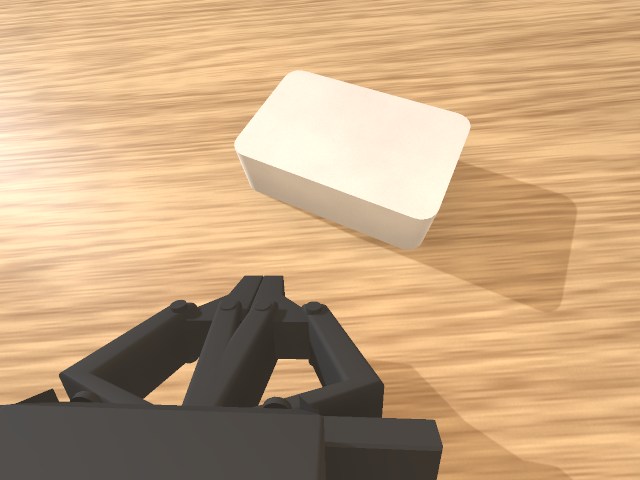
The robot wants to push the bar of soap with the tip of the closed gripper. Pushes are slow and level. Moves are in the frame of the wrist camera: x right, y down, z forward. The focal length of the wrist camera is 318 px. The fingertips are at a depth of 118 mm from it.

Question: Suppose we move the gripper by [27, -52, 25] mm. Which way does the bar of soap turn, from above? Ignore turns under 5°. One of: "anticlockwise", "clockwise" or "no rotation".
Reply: no rotation
